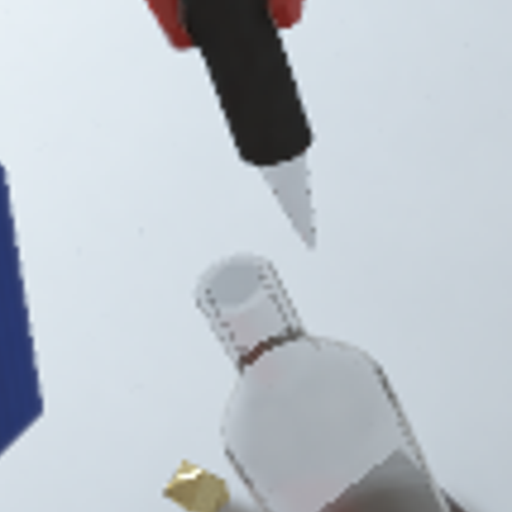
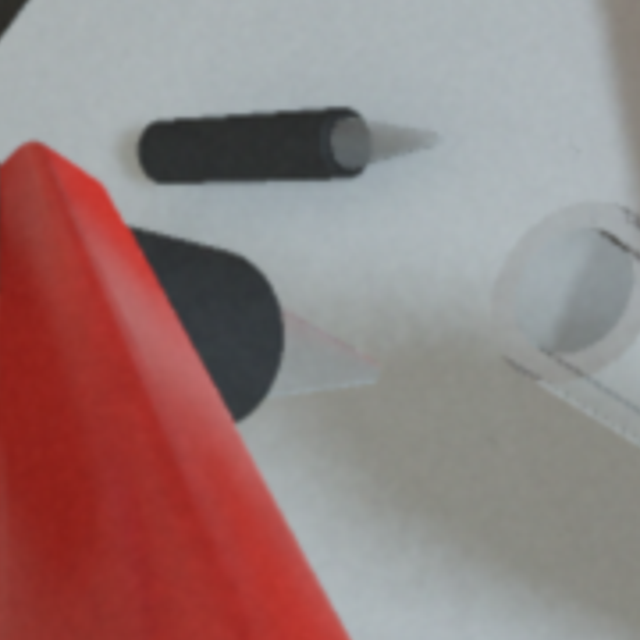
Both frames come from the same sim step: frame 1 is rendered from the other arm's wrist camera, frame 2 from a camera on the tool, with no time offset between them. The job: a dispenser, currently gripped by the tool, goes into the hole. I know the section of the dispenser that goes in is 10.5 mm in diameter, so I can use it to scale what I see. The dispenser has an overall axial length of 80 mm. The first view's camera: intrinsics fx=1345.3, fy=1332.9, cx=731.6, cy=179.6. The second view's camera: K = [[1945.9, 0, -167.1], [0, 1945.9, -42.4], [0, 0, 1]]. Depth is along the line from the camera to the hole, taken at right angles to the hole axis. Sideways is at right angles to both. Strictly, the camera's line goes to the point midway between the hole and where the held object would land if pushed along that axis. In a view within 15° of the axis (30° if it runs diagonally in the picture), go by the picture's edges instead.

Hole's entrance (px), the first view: [234, 284]
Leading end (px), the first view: [311, 245]
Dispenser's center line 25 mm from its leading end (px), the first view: [275, 142]
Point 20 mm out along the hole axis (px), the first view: [200, 223]
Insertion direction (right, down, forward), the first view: [0.07, 0.67, 0.74]
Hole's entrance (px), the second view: [572, 290]
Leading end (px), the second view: [370, 371]
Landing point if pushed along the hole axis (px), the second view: [412, 396]
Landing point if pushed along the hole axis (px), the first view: [319, 263]
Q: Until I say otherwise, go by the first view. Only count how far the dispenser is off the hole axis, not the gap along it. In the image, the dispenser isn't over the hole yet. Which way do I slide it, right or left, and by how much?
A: Left, 17.2 mm
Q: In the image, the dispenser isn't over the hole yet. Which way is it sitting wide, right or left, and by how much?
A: Right, 17.2 mm
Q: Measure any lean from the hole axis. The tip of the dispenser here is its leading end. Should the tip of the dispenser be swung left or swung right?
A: It should be swung right.
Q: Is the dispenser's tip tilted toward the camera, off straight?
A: Yes.
